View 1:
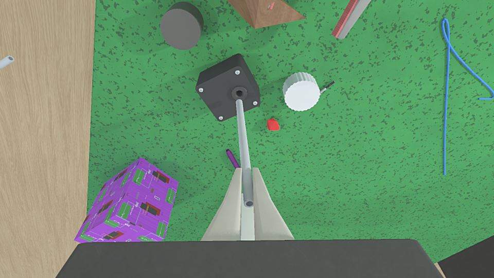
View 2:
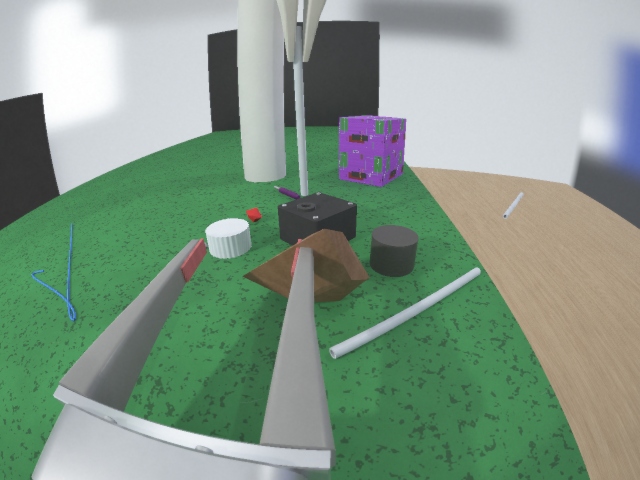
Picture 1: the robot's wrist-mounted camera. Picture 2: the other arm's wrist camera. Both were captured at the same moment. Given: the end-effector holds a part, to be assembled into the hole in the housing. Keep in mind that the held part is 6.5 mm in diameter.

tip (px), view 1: (239, 102)
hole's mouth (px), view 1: (239, 93)
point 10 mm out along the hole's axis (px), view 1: (239, 99)
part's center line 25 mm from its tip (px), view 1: (240, 113)
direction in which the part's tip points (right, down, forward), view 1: [-0.07, -0.54, 0.84]
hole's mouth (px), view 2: (306, 205)
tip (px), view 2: (304, 194)
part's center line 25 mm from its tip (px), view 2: (303, 166)
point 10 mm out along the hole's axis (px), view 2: (305, 194)
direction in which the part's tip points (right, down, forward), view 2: [0.01, 0.81, 0.59]
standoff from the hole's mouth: 8.6 mm
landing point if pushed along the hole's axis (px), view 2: (305, 203)
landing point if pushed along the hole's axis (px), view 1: (239, 97)
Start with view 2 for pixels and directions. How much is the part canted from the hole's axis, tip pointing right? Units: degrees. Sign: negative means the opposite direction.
1
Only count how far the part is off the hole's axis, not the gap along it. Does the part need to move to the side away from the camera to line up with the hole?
No
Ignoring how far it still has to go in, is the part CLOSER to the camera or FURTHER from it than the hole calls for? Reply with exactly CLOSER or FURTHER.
FURTHER
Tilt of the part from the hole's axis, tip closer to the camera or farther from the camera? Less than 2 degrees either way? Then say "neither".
farther
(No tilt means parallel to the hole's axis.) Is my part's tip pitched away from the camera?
Yes.
